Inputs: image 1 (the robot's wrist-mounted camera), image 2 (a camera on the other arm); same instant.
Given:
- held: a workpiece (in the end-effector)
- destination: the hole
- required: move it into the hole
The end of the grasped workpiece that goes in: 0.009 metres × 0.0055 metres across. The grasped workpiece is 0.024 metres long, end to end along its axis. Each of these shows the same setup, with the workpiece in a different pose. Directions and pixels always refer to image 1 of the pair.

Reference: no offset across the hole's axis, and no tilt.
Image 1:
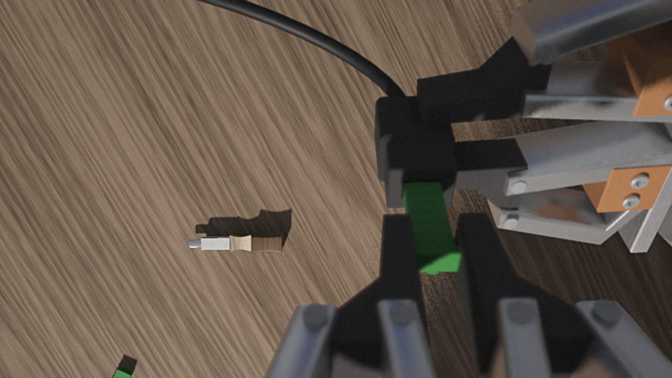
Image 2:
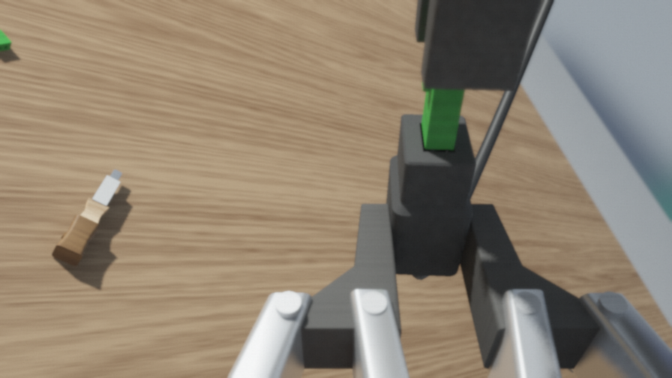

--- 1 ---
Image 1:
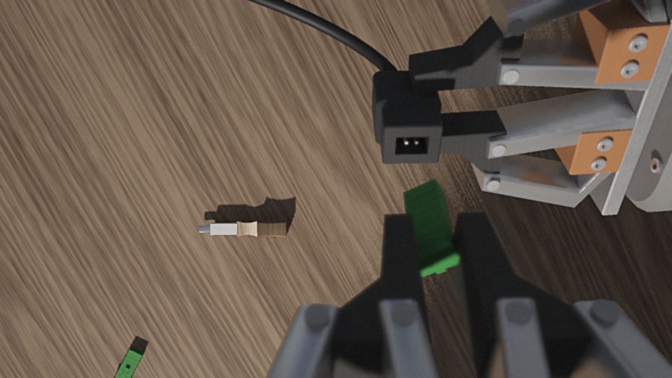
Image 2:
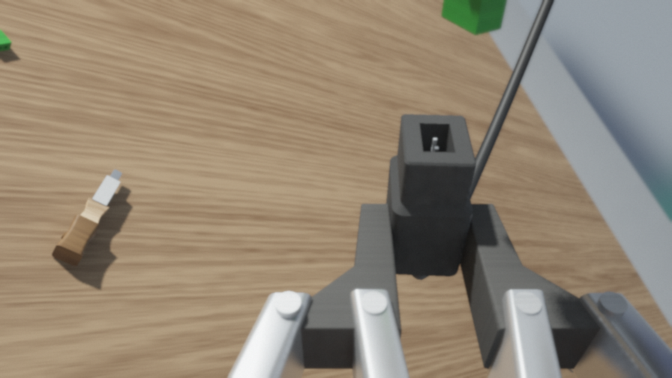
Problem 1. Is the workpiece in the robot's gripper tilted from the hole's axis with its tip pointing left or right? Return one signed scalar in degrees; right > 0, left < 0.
2

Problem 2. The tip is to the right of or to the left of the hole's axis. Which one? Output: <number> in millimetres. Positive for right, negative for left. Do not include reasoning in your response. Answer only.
1

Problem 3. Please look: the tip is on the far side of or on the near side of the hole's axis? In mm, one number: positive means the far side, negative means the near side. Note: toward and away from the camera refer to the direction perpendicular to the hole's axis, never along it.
-2

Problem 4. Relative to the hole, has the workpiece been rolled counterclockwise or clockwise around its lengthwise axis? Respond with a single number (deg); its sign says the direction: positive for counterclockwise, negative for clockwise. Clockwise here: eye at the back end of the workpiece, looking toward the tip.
31

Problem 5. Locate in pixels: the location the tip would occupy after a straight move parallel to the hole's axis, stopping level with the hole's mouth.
(412, 138)

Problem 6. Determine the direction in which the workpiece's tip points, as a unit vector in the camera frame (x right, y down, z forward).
[0.03, -0.64, 0.77]
